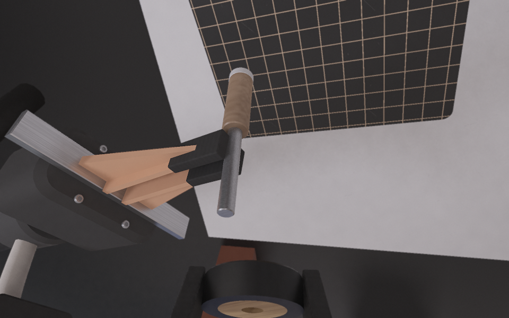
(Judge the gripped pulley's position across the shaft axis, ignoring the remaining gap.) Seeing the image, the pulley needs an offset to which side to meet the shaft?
The left
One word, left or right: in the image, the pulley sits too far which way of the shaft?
right
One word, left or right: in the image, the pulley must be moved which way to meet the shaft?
left
